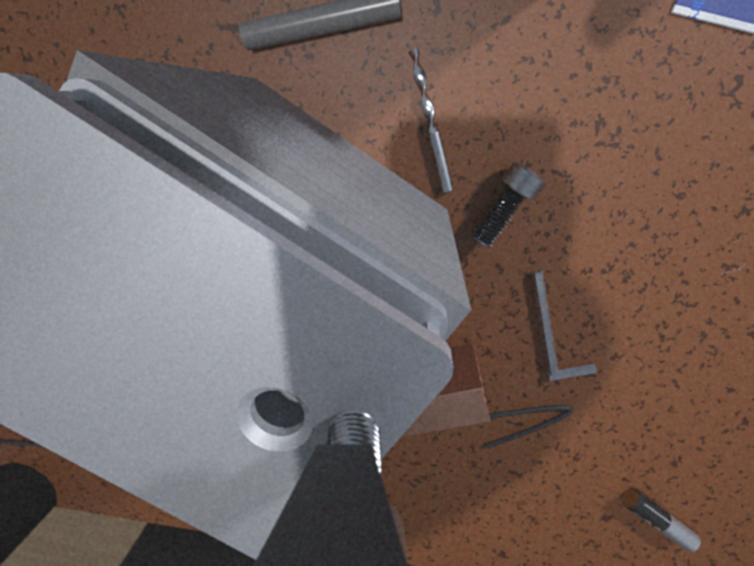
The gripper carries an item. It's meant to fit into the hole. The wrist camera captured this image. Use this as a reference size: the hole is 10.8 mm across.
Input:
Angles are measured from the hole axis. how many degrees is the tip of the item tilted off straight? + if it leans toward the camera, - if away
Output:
-7°
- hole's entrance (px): (274, 420)
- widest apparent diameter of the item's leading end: 51 px
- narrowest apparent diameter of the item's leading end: 44 px
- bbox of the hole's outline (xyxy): [246, 396, 301, 443]
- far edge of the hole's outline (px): (268, 441)
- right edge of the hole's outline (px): (301, 428)
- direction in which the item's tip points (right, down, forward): [-0.01, -0.28, 0.96]

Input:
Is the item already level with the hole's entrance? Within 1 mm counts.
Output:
yes
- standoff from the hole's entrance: 1 mm
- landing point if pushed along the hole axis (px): (354, 429)
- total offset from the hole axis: 15 mm
